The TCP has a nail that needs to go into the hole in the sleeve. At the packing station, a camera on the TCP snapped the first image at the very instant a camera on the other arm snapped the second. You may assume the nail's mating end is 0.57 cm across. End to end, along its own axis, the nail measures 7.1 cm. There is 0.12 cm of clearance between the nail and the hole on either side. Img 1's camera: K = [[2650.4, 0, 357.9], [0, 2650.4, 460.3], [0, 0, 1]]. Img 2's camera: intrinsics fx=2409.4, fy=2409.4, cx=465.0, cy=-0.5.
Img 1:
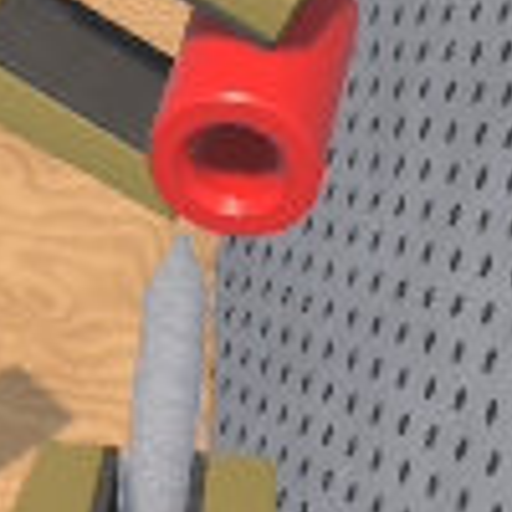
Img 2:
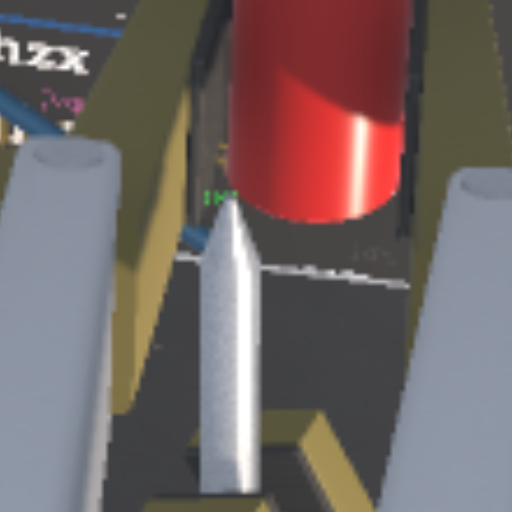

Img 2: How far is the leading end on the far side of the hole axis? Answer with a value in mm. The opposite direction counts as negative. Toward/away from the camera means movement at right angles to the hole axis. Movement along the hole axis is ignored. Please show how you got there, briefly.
Img 2: leading end at (230, 196), hole at (312, 175)
Img 1: leading end at (182, 232), hole at (233, 169)
Let g be the gap along the axis, d the offset away from img 2's camera, and s the offset to the right in img 2
s ≈ -7.4 mm
In img 2 it looks 2.3 mm out along the axis: 0.83 g - 0.56 d - 0.01 s = 2.3
In img 1 it looks -2.8 mm across the axis (right is positive): 0.97 d + 0.24 s = -2.8
Solving: g = 2.0 mm, d = -1.1 mm
So: -1.1

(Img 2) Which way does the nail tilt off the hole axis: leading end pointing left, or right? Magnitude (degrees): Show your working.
Leading end at (230, 196)
30 mm back along its center line: (229, 428)
If it were straight, that would be at (220, 454)
The difference has a component of 7.0 px right
At about 10.36 px/mm, that's 7.0 / 10.36 = 0.7 mm
Its back end leans asin(0.7 / 30) = 1° that way, so its leading end points left
So: 1° left

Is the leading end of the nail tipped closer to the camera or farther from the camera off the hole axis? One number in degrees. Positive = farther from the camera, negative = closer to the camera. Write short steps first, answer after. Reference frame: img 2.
Leading end at (230, 196)
30 mm back along its center line: (229, 428)
If it were straight, that would be at (220, 454)
The difference has a component of 24.5 px farther from the camera
At about 6.78 px/mm, that's 24.5 / 6.78 = 3.6 mm
Its back end leans asin(3.6 / 30) = 7° that way, so its leading end points closer to the camera
So: -7
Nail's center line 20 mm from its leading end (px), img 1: (166, 386)
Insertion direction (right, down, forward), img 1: [0.13, -0.67, 0.73]
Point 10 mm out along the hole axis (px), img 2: (307, 265)
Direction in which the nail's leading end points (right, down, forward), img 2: [0.06, -0.80, -0.60]
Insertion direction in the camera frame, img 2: [0.08, -0.87, -0.49]
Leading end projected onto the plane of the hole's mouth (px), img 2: (230, 178)
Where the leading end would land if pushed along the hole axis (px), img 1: (186, 219)

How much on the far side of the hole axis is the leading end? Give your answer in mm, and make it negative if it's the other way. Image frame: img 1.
6.9

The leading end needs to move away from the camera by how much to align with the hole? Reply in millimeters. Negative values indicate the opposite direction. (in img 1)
-6.9

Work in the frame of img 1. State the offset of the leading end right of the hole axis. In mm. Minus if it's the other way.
-2.8
